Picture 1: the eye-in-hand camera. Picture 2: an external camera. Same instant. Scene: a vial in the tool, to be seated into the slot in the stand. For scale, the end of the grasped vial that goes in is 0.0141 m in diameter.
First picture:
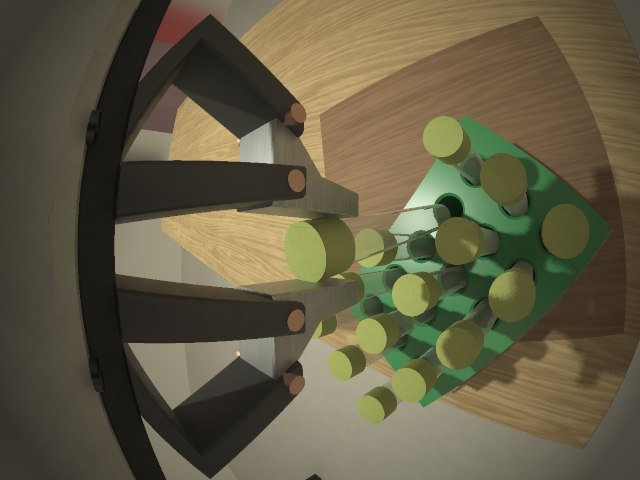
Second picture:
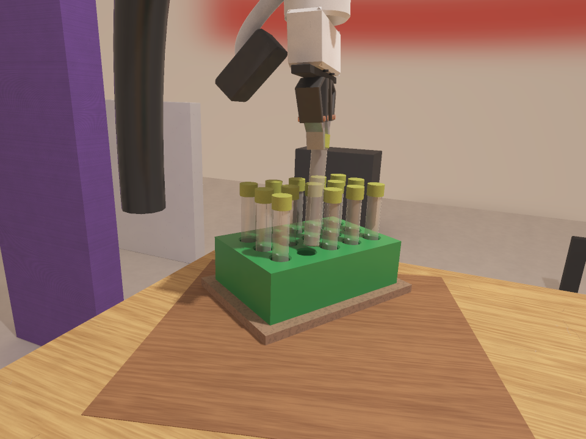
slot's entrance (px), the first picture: (448, 209)
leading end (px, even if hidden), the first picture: (439, 216)
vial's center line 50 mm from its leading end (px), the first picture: (397, 227)
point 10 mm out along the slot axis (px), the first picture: (442, 207)
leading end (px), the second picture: (311, 245)
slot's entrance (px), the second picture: (306, 251)
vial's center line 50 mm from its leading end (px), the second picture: (315, 190)
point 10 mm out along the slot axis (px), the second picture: (306, 241)
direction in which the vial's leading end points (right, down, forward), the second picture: [-0.08, 0.99, 0.11]
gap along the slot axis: 5.3 mm
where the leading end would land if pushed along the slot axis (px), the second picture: (311, 250)
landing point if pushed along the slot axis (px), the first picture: (442, 216)
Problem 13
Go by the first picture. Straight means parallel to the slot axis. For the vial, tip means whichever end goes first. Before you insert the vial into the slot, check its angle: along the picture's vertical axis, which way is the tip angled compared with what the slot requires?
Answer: Up
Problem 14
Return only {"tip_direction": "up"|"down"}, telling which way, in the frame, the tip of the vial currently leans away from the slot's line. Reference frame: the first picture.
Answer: {"tip_direction": "up"}
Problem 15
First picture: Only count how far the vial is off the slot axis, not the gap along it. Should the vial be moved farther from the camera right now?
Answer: No
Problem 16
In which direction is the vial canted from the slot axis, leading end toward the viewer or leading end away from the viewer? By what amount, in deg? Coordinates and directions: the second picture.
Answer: toward, 10.2°
